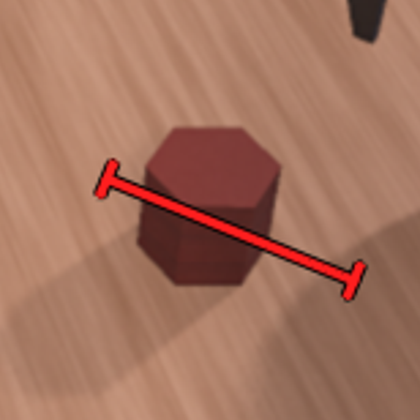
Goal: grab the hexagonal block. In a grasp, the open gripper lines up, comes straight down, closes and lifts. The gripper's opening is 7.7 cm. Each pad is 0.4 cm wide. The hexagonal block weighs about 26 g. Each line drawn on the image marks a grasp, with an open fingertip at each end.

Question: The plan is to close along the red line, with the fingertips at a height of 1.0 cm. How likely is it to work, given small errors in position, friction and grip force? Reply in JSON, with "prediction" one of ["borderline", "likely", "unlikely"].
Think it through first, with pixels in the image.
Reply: Open fingertips: [106, 179] and [353, 280]
Way in: clear.
The fingers overlap it by 2.1 cm from their tips.
Width at the pads: 3.2 cm
Once gripped, the pads press on it head-on.
Weight: about 26 g
Center of mass: [207, 205], 0.1 cm horizontally from the middle of where it's gripped
The pads can hold that.
Answer: {"prediction": "likely"}
